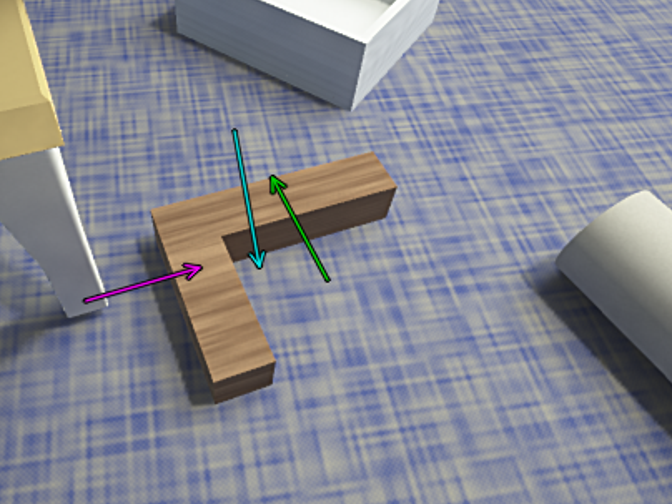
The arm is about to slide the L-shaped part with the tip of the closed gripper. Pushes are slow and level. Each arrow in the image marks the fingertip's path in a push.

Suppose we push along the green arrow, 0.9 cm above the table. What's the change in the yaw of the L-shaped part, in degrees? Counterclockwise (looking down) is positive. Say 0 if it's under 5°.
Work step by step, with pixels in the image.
The push goes from (327, 280) to (272, 177).
In the image, it goes mostly up.
The center of mass is at (256, 248).
The push's line passes right of the center of mass.
Pushing up, right of the center of mass, turns it counterclockwise.
Answer: 27
